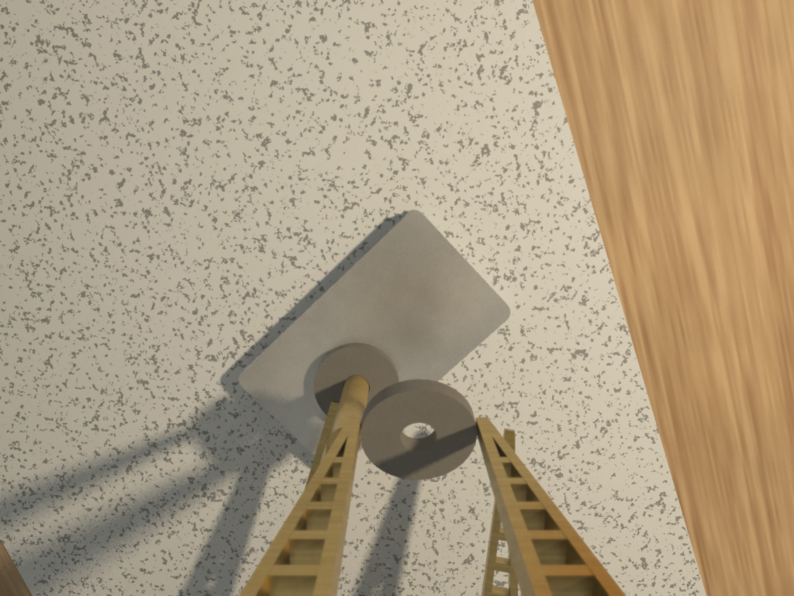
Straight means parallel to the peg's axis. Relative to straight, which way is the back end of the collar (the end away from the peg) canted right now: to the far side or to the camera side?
Far side

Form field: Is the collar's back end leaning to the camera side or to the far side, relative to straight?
The back end leans 16° to the far side.

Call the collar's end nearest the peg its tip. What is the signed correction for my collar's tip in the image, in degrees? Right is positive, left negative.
2°

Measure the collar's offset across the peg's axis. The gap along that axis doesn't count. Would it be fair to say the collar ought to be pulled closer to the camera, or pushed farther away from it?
pushed

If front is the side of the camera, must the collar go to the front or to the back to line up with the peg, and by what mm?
To the back, 11.9 mm.

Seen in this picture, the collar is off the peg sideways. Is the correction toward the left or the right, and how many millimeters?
Toward the left, 24.2 mm

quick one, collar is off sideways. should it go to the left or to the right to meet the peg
to the left

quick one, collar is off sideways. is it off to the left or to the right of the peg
to the right
